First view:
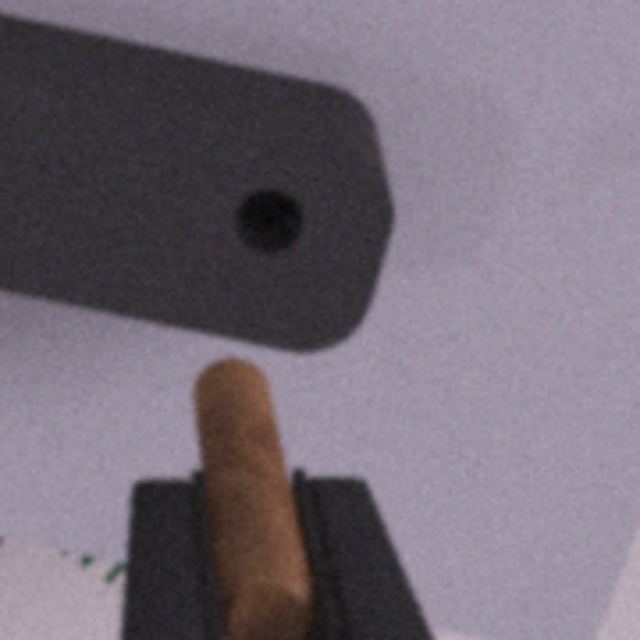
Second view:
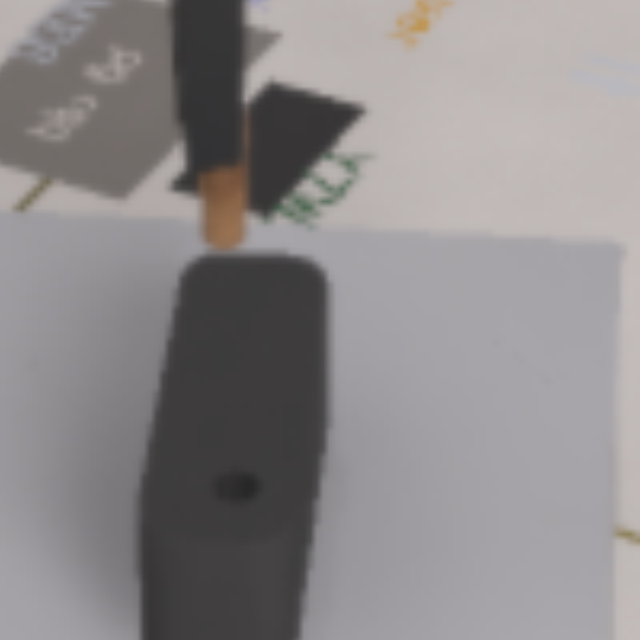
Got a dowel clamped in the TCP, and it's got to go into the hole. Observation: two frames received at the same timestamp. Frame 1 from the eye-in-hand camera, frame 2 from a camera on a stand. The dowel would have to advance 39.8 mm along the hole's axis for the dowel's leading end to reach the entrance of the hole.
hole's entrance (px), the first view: x=268, y=222
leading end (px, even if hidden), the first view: x=230, y=390
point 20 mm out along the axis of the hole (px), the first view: x=271, y=295
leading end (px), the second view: x=223, y=238
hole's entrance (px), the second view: x=235, y=486
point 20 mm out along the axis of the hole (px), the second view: x=232, y=370
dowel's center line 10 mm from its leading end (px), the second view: x=222, y=180
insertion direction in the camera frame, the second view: [0.06, 0.88, 0.47]
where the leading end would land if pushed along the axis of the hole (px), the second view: x=229, y=471
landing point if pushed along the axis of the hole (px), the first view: x=234, y=226
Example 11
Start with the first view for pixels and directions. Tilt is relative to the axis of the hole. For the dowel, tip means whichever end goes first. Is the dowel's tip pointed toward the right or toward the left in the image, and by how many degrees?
Toward the left, 4°
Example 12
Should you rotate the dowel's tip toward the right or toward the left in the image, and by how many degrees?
Toward the right, 4°
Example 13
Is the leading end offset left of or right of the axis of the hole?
left
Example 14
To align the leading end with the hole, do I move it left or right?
right
